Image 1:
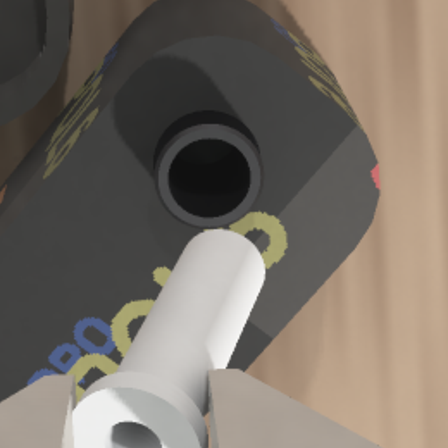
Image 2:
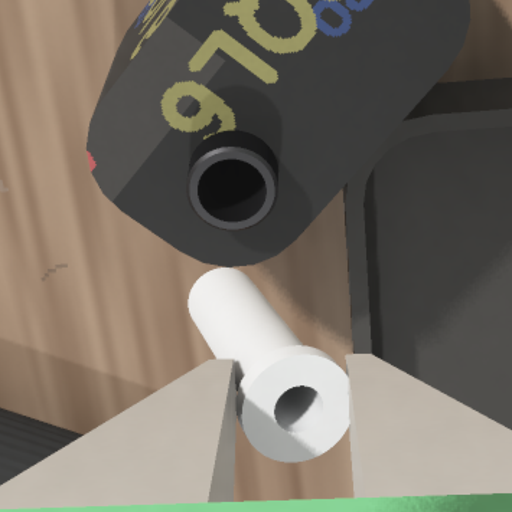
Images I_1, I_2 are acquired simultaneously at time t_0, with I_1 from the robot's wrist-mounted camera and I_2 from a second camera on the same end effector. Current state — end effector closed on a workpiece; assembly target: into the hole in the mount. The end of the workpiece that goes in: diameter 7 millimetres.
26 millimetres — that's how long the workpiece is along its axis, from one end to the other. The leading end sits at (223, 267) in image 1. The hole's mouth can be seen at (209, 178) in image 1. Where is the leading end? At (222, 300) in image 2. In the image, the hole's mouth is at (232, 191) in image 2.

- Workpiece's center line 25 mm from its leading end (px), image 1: (138, 437)
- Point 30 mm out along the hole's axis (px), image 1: (225, 285)
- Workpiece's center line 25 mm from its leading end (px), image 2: (294, 403)
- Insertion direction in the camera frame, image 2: [0.02, -0.46, 0.89]
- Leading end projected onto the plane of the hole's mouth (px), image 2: (231, 192)
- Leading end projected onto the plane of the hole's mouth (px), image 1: (209, 176)

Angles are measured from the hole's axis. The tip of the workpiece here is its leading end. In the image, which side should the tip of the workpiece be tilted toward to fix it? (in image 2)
Right

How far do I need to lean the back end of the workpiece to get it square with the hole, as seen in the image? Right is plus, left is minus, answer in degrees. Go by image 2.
-15°

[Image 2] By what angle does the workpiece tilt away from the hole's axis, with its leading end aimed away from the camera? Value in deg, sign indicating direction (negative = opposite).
10

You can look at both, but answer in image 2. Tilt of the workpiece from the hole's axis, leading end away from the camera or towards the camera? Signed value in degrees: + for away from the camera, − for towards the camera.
10

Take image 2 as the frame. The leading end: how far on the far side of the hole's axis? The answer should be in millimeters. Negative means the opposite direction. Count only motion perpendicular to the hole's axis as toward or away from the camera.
0

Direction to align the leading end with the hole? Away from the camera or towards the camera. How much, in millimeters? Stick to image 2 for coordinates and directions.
0 mm
